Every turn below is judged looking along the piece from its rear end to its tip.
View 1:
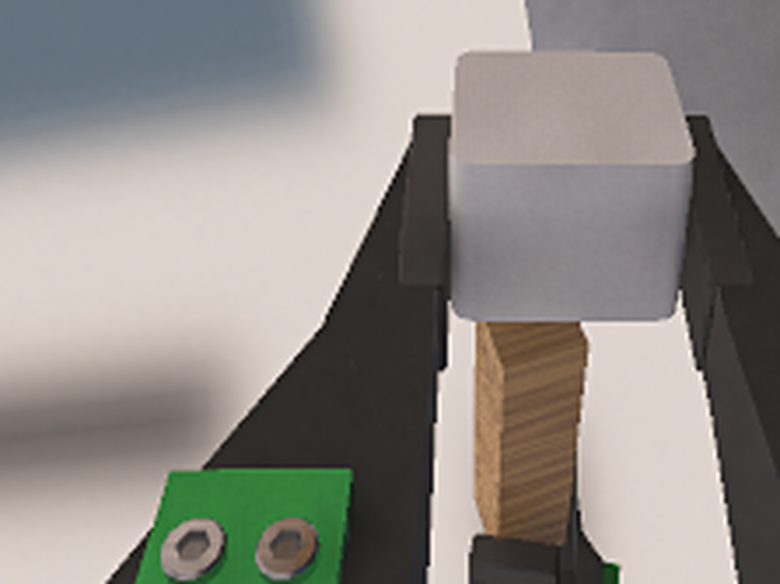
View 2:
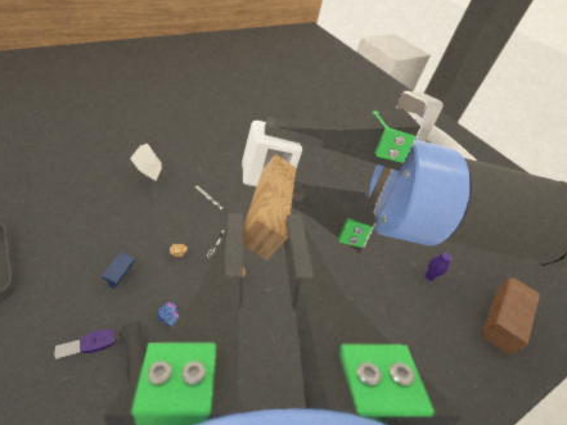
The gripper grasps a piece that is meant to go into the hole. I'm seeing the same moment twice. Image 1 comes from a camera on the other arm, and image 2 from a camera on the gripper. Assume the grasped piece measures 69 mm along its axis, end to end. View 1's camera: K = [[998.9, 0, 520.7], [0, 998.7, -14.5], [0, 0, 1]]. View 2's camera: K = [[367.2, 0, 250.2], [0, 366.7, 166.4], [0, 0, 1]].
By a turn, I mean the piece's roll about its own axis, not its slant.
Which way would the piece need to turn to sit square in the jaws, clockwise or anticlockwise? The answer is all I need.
Anticlockwise
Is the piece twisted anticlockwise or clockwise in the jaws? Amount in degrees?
Clockwise, 30 deg
